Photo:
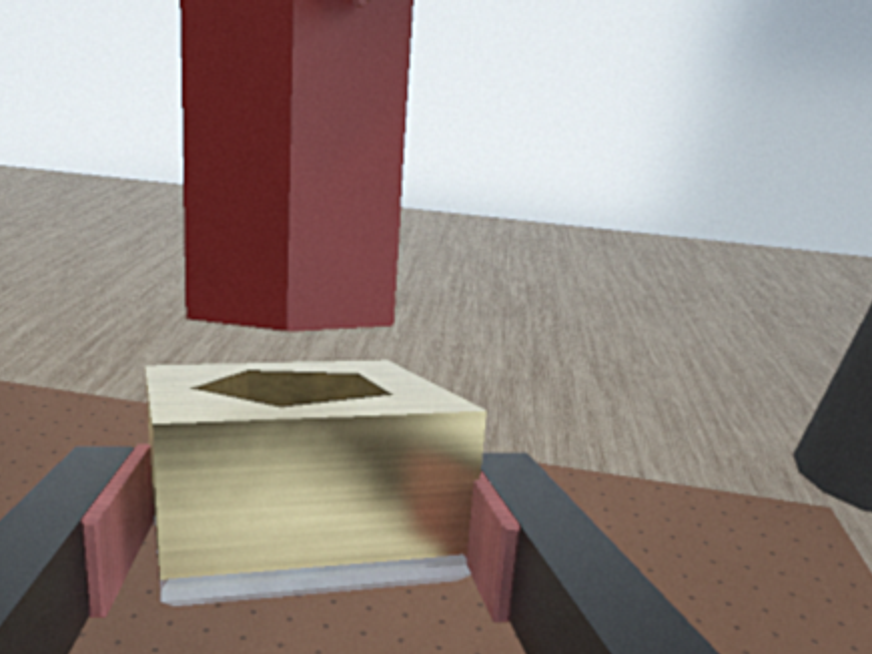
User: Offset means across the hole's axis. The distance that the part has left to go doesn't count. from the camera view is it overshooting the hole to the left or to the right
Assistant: to the left
